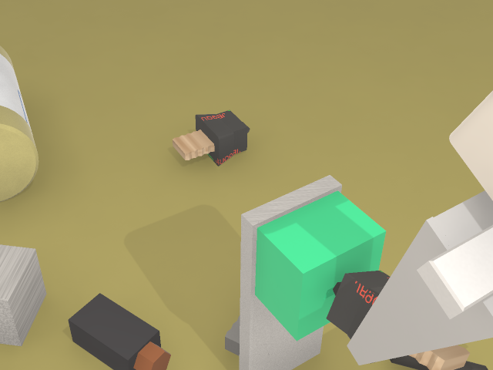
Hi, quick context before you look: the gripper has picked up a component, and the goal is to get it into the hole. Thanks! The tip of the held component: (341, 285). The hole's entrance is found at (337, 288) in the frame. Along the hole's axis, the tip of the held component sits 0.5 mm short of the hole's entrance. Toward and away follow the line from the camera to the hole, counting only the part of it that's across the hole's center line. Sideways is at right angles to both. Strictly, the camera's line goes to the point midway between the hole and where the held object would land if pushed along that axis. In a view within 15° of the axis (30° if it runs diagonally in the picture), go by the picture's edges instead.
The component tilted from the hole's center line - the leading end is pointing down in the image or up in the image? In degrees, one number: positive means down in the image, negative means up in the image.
8.2
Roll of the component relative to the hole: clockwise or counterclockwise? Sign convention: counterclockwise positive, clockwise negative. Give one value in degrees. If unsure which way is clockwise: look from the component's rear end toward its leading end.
-29.0
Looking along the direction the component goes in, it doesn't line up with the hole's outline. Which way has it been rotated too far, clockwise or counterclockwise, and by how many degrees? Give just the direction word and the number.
clockwise 29.0
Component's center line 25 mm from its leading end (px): (390, 319)
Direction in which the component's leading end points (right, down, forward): [-0.65, -0.42, 0.63]
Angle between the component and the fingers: 59.0°
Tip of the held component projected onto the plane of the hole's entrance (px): (340, 284)
